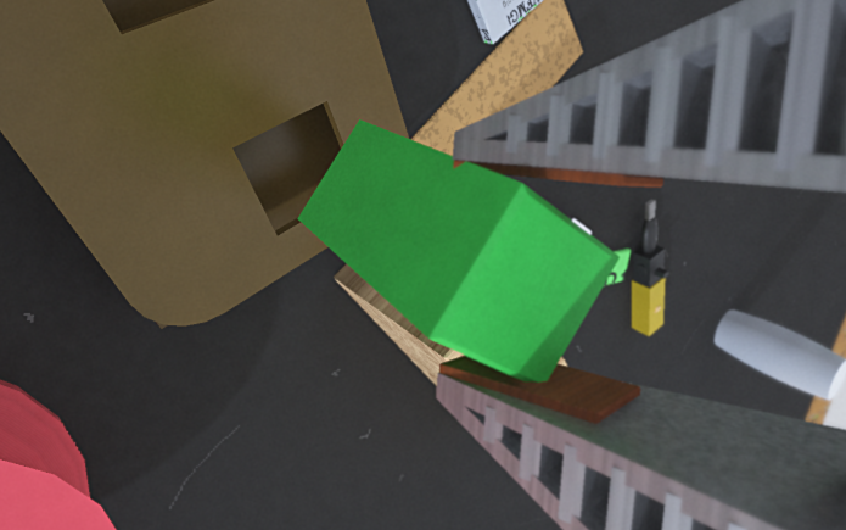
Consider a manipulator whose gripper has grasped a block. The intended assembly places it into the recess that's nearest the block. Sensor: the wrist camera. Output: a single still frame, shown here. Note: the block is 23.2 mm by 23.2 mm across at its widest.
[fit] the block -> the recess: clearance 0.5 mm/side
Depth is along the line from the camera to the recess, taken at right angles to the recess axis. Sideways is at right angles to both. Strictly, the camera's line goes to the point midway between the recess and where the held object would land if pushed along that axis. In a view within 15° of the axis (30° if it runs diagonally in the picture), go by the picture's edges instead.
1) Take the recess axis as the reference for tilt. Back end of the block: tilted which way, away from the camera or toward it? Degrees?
Toward the camera, 11°
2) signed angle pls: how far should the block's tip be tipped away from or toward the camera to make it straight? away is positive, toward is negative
-11°
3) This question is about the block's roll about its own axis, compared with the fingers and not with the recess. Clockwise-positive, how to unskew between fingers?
-27°
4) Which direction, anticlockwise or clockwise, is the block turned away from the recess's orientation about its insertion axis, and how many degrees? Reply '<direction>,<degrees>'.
anticlockwise,33
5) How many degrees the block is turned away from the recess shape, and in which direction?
33° counterclockwise
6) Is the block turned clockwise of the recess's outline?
No.
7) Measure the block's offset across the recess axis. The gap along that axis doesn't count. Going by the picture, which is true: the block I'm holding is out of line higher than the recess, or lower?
higher
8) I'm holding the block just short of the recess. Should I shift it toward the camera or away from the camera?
I should shift it toward the camera.
